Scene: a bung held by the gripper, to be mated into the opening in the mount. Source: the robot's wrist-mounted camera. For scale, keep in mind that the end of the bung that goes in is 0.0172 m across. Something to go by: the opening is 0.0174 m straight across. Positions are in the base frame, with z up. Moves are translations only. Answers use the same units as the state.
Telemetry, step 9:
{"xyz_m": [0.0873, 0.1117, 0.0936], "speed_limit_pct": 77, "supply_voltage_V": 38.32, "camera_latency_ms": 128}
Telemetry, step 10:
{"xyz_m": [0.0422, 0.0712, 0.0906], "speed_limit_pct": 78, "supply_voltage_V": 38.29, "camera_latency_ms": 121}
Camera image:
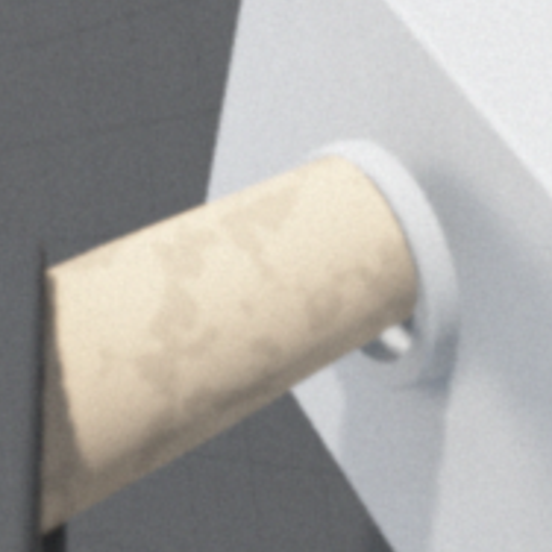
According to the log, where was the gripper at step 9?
[0.0873, 0.1117, 0.0936]

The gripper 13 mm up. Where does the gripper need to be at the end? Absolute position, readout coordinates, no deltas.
[0.0422, 0.0712, 0.1036]
